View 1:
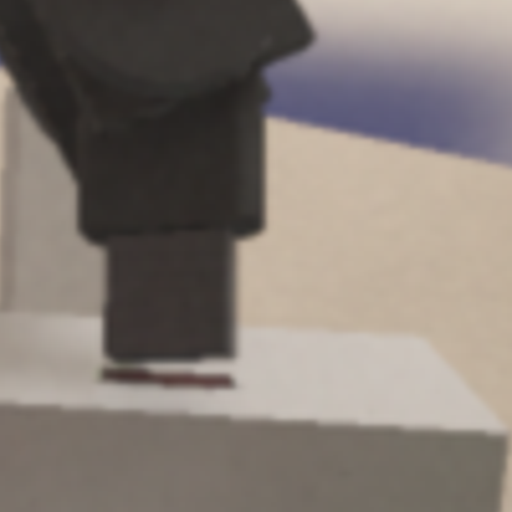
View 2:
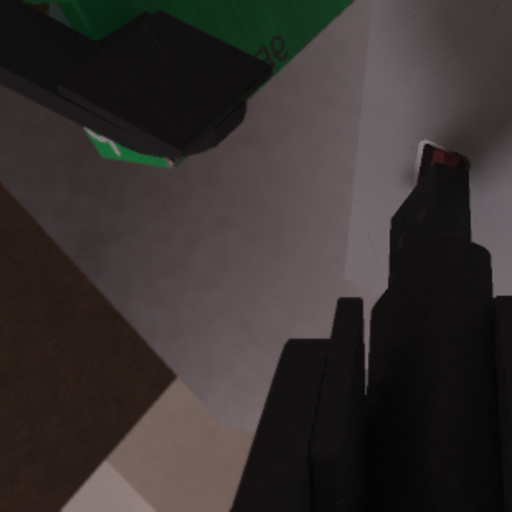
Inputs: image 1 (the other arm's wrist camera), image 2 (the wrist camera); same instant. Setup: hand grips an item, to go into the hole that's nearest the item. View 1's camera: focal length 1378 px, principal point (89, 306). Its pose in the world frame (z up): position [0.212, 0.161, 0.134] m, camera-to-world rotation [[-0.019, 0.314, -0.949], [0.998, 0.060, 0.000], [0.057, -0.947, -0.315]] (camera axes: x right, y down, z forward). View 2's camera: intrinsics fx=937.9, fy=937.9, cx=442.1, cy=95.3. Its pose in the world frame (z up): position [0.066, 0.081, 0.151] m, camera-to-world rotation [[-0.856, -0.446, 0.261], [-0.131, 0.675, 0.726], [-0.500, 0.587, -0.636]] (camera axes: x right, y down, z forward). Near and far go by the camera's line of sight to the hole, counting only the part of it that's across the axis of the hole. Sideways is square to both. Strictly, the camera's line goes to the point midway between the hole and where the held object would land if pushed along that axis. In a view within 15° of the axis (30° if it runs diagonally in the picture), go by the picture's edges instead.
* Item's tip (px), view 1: (170, 359)
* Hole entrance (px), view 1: (167, 378)
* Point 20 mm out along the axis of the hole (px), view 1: (183, 167)
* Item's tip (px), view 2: (428, 195)
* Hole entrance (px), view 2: (438, 184)
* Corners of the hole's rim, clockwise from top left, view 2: (424, 141), (466, 160), (451, 225), (412, 207)
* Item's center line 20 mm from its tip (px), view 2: (428, 347)
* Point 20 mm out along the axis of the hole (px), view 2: (359, 317)
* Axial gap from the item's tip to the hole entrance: 0.002 m
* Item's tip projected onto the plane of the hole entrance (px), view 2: (435, 184)
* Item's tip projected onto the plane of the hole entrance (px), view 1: (168, 379)
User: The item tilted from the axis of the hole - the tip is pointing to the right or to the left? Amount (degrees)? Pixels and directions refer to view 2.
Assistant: 24 deg left
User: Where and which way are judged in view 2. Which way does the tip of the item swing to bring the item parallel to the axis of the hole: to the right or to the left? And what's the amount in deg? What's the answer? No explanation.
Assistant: 24 deg right
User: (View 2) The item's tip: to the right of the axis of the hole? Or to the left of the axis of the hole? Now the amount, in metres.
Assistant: 0.000 m
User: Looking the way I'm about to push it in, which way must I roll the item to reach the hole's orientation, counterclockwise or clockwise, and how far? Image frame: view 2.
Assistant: Counterclockwise, 19°.
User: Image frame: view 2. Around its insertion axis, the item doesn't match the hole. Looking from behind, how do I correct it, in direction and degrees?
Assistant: Counter-clockwise by 19°
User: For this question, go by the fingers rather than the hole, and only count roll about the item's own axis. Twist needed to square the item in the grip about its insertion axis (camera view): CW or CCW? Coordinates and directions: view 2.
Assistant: CCW
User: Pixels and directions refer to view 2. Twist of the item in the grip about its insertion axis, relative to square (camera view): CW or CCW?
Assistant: CW
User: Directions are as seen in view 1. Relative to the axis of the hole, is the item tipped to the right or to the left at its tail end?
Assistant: Left
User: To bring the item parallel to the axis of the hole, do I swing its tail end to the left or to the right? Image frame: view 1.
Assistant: Right
